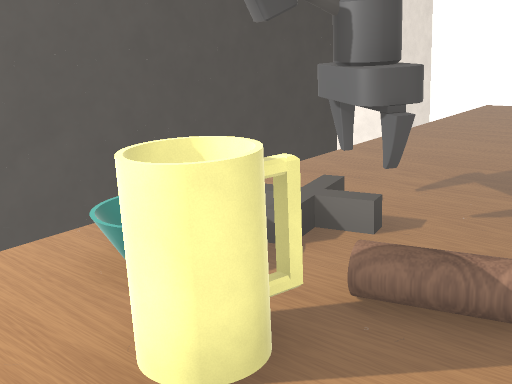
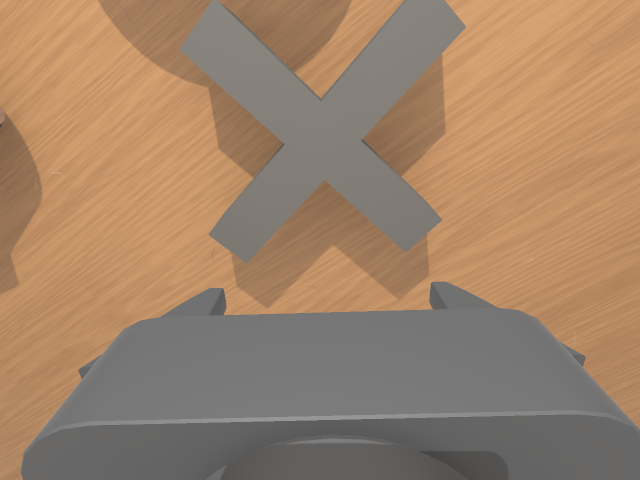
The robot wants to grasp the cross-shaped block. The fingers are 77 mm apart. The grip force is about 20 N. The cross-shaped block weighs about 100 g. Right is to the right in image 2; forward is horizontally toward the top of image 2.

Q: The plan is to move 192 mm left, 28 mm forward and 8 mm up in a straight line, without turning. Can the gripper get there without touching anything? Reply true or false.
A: true
